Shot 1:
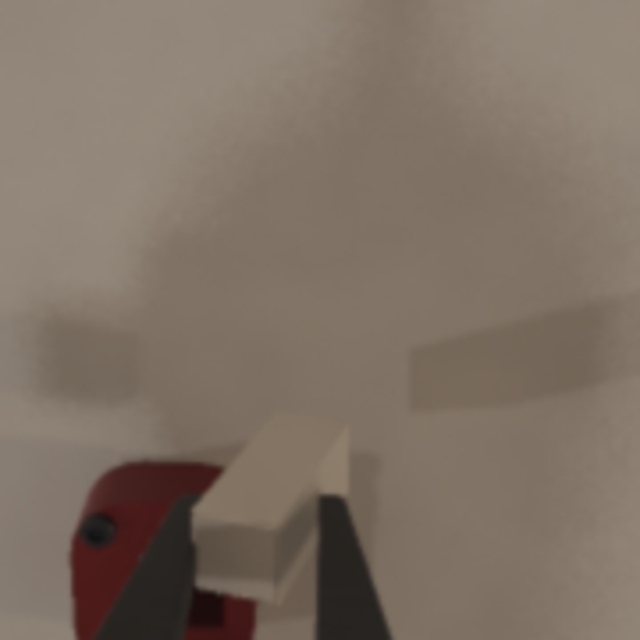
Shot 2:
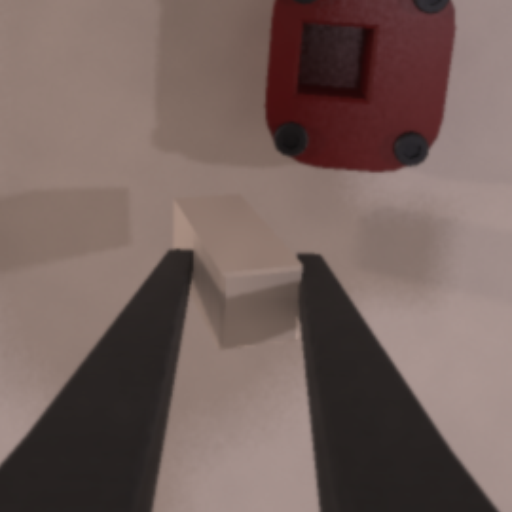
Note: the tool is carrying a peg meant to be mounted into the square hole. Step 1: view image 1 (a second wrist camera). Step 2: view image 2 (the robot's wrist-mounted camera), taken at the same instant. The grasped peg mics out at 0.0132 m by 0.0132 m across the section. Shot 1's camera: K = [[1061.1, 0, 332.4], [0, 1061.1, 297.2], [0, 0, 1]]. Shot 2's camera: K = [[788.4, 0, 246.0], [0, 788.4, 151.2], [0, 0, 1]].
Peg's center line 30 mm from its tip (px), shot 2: [252, 294]
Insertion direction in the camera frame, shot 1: [-0.02, -0.36, 0.93]

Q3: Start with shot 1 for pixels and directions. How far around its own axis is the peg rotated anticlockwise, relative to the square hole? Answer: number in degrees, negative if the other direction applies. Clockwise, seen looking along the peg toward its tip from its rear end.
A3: 2.4

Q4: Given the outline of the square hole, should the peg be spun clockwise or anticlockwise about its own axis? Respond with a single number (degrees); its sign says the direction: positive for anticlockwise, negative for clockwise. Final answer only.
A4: -2.4
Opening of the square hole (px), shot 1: [188, 600]

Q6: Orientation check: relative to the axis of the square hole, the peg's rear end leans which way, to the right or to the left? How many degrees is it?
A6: Left, 19.2°

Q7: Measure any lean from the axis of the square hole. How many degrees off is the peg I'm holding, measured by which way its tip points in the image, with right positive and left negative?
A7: 19.2°

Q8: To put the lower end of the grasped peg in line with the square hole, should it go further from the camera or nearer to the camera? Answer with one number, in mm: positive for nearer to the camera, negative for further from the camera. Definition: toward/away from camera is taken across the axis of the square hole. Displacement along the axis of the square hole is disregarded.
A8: -35.3
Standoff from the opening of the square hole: 2.3 mm
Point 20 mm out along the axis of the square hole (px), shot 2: [344, 79]
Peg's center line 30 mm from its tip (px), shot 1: [248, 540]
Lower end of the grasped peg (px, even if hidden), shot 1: [313, 449]
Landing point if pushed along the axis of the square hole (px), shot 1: [313, 443]
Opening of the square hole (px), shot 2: [335, 62]
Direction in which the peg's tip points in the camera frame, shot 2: [-0.30, -0.28, 0.91]
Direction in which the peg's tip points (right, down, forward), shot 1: [0.31, -0.32, 0.90]
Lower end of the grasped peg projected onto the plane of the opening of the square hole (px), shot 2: [206, 222]
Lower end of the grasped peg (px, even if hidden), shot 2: [205, 226]

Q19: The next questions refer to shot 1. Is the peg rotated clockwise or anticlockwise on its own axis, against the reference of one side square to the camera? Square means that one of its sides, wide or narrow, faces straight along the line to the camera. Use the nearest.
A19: Anticlockwise
